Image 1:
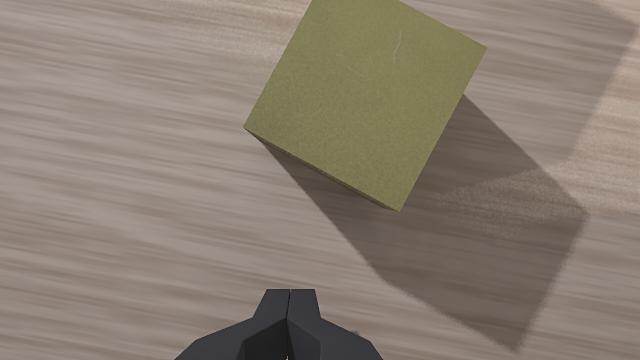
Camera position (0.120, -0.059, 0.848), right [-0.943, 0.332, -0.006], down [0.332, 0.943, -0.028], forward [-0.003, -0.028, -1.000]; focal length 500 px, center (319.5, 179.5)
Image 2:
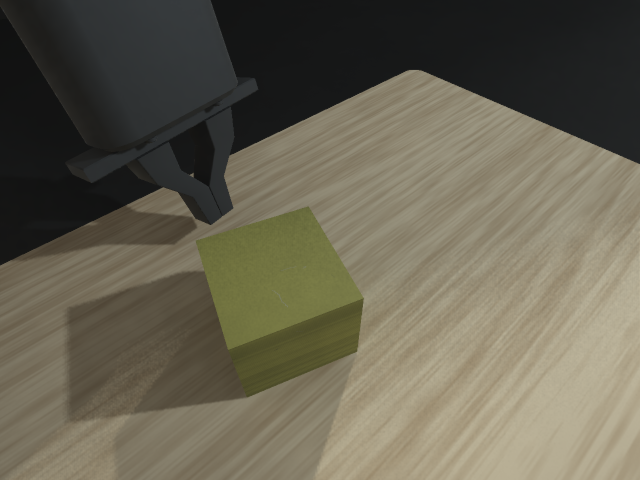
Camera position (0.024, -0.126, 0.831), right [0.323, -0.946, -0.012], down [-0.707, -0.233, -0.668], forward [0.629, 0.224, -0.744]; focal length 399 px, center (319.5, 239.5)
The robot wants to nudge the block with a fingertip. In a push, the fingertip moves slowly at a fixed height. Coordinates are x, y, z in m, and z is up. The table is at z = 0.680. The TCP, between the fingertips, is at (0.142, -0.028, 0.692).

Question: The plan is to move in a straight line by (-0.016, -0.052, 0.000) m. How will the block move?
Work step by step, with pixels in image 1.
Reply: The push goes from (290, 308) to (283, 134).
In image 1, it goes mostly up.
The center of mass is at (359, 101). Projected to the push's height, it's at (358, 105).
The push's line passes left of the center of mass.
Pushing up, left of the center of mass, turns it clockwise.
Answer: It slides, and turns clockwise by about 15° (seen from above).
